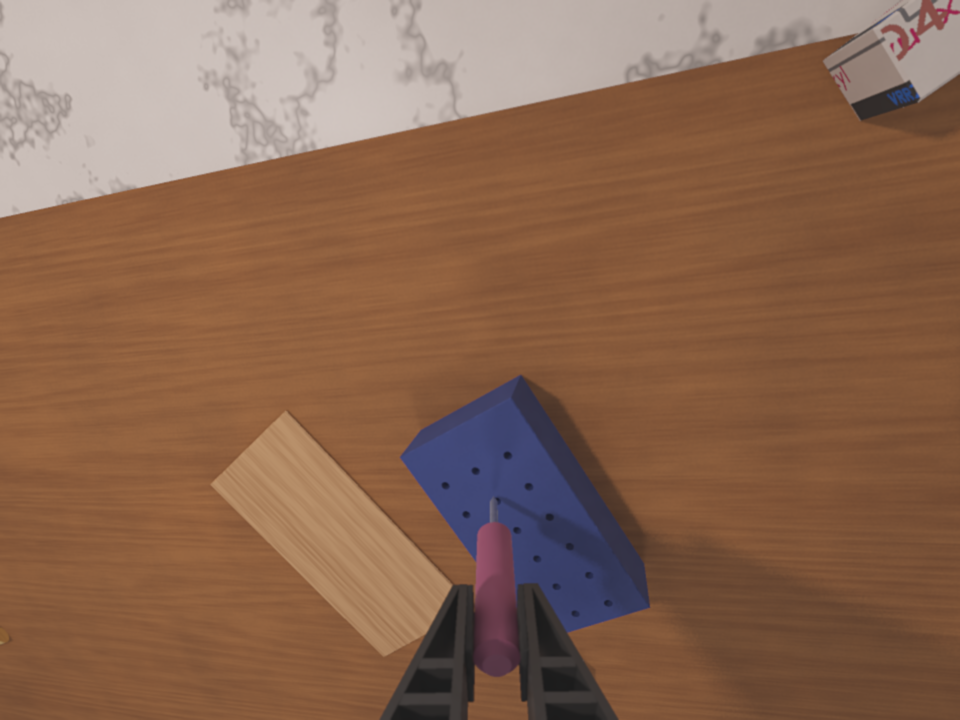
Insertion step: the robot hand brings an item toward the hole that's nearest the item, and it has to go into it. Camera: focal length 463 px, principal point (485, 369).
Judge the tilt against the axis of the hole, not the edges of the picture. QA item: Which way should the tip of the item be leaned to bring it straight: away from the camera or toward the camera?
The tip should be leaned 6° toward the camera.

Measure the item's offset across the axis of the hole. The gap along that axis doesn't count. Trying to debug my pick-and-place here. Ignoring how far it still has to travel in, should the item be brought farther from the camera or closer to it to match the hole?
Farther

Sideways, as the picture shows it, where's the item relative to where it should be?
Too far left

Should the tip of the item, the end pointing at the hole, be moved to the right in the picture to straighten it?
Yes
